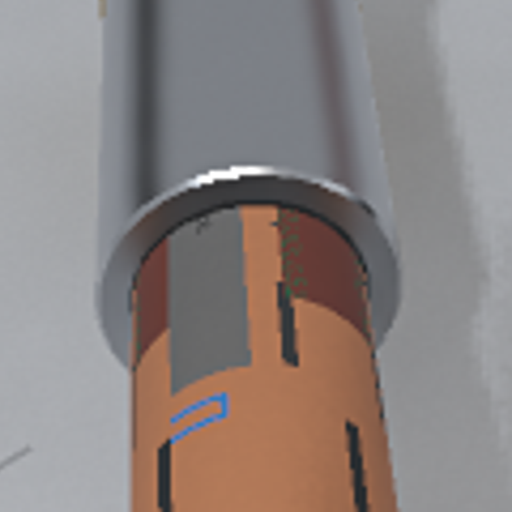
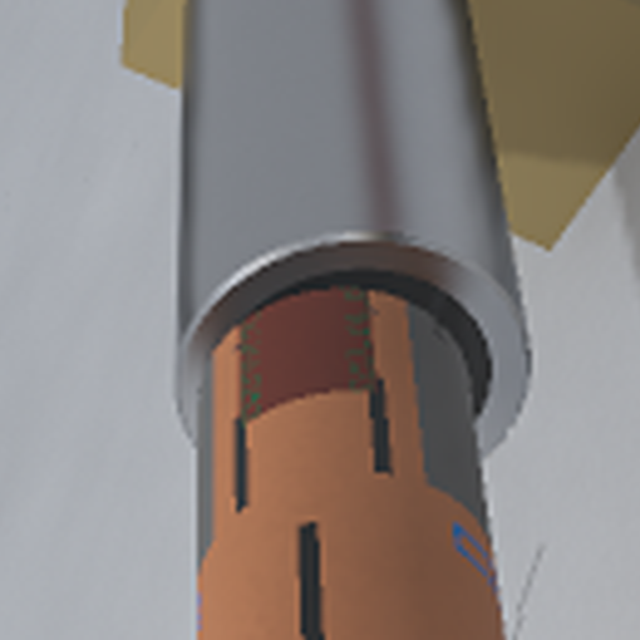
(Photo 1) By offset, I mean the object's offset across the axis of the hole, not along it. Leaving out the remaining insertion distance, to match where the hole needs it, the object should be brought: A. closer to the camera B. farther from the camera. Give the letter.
B
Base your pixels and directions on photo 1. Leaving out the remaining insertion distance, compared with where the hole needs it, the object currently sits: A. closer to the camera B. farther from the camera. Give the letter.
A
